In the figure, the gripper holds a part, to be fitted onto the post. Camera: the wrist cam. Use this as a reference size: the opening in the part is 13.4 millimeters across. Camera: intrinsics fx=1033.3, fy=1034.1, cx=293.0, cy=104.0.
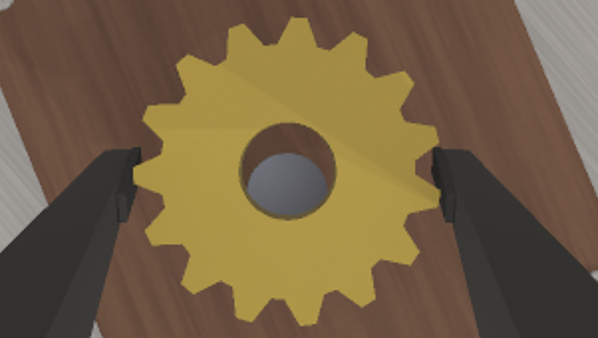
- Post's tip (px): [287, 193]
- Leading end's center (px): [287, 169]
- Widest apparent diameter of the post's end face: 81 px
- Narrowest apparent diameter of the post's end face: 80 px
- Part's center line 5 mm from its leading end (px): [287, 170]
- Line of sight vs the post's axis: 3°

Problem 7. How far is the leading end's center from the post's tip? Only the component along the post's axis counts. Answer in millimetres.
Unclear from nearly end-on: about 0 to 8 mm. A side view would help.
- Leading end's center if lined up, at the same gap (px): [287, 194]
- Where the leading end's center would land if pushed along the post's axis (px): [287, 169]

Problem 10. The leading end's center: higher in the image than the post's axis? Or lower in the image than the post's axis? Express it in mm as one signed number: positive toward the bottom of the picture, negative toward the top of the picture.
-3.6

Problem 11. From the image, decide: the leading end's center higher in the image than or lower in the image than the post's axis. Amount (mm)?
Higher, 3.6 mm
